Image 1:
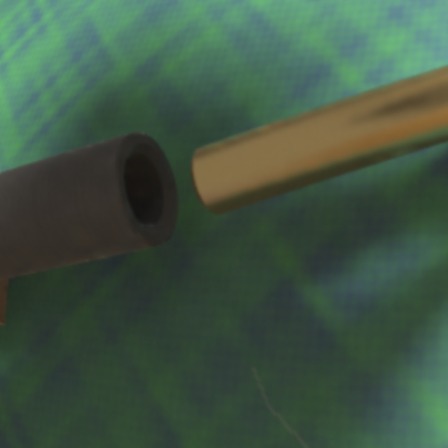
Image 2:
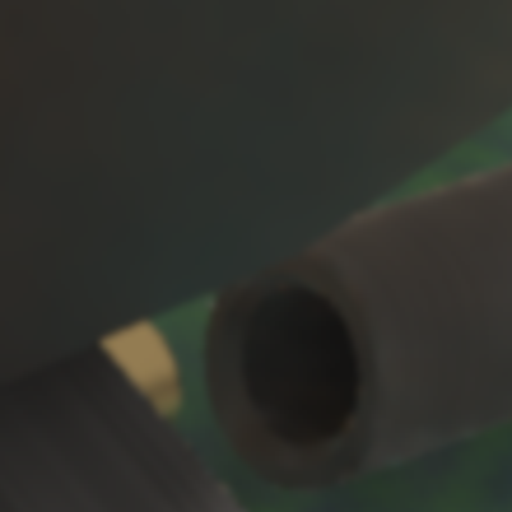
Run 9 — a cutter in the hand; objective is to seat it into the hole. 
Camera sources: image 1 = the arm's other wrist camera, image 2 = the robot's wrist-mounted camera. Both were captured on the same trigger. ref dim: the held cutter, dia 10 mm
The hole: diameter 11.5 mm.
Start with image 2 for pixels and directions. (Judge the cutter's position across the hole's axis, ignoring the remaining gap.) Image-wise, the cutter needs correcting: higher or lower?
Lower
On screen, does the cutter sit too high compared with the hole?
Yes
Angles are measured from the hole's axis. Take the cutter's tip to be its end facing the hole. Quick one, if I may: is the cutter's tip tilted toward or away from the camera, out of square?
Away
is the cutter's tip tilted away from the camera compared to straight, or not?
yes
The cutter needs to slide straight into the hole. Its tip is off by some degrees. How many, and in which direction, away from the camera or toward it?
2.9 degrees, away from the camera.
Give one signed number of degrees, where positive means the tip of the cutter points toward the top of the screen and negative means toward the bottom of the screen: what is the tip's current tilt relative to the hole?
5.8
